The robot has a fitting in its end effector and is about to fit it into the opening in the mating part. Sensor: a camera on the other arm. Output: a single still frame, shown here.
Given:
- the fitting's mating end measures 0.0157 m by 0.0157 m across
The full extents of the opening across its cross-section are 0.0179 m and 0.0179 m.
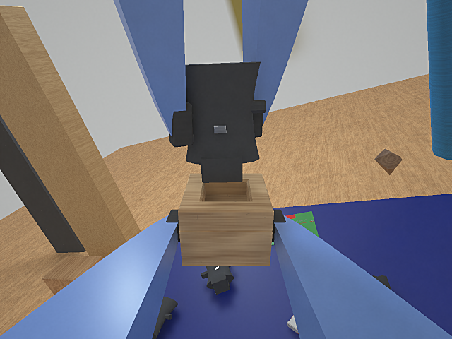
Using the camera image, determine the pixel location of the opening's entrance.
[225, 189]
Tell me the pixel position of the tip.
[223, 174]
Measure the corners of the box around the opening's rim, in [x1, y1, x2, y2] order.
[201, 180, 250, 200]
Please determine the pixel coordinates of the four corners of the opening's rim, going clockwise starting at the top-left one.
[205, 180], [246, 180], [250, 200], [201, 200]
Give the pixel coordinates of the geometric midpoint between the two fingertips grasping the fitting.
[217, 139]
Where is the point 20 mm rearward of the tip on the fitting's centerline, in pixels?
[221, 127]
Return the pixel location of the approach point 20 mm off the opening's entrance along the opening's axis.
[225, 140]
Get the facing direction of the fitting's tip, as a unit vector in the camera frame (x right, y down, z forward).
[0.04, 0.92, 0.39]
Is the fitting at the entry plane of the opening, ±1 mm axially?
no
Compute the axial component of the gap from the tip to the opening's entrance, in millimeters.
3.7
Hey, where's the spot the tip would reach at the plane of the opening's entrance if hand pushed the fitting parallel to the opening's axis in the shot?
[223, 182]
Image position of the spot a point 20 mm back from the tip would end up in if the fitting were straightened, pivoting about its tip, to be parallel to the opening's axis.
[223, 127]
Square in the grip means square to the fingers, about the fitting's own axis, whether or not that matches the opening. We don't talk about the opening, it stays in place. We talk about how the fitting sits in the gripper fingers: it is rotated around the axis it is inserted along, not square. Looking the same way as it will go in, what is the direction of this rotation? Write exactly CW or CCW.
CW
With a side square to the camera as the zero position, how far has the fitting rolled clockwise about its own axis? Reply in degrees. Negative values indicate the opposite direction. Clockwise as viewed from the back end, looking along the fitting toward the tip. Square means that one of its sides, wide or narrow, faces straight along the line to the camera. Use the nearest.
3
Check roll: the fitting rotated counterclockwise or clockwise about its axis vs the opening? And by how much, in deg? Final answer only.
2 degrees clockwise
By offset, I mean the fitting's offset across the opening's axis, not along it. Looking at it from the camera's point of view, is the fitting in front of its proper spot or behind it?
behind
